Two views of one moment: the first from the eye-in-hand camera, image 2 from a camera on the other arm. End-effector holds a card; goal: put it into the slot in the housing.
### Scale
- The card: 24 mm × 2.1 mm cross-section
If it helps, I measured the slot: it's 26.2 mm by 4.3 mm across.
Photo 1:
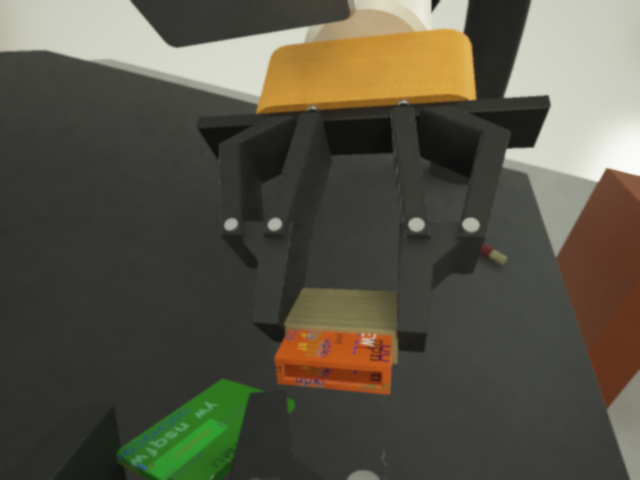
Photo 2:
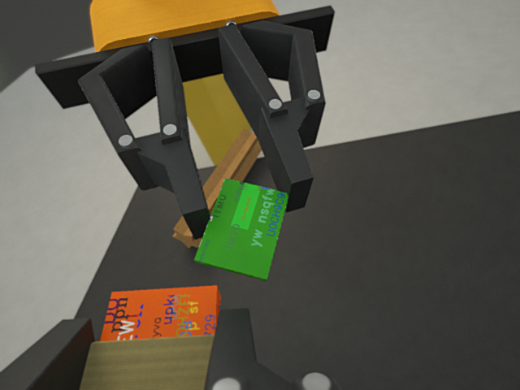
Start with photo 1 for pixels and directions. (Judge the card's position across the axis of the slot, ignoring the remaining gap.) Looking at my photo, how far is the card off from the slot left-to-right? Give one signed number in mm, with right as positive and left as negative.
-16.5 mm
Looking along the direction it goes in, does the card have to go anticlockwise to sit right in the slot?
No
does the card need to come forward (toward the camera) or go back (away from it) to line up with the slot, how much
forward, 8.3 mm
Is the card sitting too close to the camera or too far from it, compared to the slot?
Too far
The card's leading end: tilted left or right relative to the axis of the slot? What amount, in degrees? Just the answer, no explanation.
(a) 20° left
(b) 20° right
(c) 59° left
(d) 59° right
b
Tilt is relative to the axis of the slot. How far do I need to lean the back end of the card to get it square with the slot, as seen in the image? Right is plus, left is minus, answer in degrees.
20°
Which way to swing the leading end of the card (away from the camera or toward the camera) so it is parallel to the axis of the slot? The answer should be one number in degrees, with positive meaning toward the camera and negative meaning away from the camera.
1
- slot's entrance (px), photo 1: (331, 375)
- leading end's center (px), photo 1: (257, 392)
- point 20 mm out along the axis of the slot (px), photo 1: (314, 437)
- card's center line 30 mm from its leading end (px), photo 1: (159, 470)
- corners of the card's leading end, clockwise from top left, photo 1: (222, 378), (294, 399), (295, 407), (223, 385)
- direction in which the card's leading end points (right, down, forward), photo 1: [0.51, -0.20, 0.83]
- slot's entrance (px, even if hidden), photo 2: (168, 294)
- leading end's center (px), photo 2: (230, 270)
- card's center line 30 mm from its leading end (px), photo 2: (255, 191)
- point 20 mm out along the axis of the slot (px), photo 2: (175, 236)
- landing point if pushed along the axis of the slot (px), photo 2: (229, 292)
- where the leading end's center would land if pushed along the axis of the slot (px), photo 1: (265, 374)
